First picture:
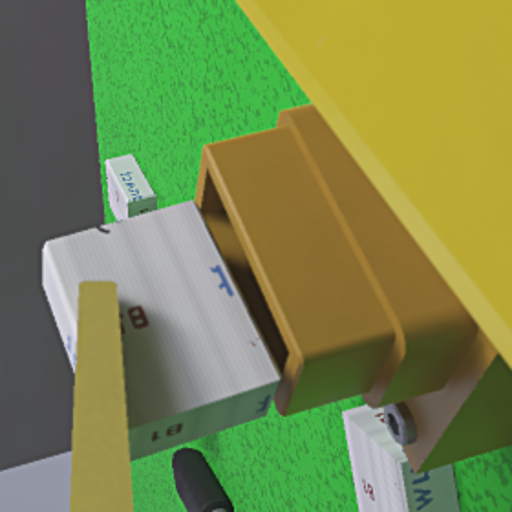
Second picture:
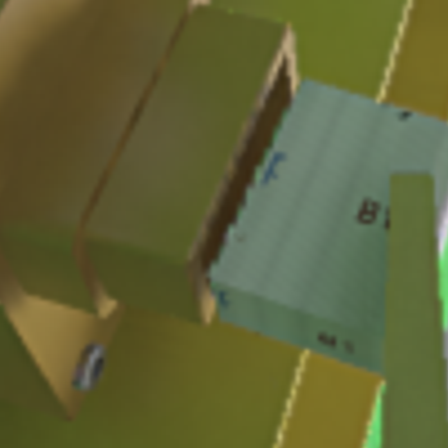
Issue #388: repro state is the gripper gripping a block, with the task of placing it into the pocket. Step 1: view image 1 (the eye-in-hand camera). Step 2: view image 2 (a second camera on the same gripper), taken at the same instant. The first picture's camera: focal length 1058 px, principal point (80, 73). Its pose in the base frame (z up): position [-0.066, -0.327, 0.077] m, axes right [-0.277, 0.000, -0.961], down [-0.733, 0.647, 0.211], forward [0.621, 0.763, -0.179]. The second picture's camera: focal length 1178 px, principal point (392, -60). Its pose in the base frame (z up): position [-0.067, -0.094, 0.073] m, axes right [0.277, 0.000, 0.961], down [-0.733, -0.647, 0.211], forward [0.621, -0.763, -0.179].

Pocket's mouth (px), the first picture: (240, 277)
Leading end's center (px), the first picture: (233, 303)
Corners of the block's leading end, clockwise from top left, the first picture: (198, 205), (281, 375), (269, 407), (191, 242)
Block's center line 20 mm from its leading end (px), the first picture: (78, 351)
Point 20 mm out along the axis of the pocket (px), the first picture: (85, 318)
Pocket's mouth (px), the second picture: (250, 171)
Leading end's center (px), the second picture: (258, 193)
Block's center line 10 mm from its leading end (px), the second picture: (343, 221)
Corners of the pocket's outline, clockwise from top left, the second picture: (286, 48), (293, 101), (212, 301), (199, 255)
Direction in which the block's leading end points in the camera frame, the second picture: [-0.95, -0.26, 0.20]
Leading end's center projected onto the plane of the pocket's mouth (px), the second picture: (241, 189)
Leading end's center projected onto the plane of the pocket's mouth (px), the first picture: (247, 299)

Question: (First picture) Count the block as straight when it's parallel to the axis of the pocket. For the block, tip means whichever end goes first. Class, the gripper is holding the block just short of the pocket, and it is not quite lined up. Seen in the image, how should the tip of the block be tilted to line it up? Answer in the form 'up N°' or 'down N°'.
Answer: down 2°

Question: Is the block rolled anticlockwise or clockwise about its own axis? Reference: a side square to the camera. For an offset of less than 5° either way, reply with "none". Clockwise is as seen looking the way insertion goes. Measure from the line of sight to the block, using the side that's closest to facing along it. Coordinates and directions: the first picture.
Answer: Anticlockwise

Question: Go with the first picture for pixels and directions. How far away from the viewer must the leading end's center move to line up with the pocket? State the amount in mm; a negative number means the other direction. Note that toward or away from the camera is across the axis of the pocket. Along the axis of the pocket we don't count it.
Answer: 0.6

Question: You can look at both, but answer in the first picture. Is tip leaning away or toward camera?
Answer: away

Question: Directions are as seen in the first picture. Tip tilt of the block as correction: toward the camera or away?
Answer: As correction, the tip should be tilted 2° toward the camera.

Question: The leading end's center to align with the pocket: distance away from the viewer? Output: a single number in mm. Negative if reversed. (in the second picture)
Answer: 1.8
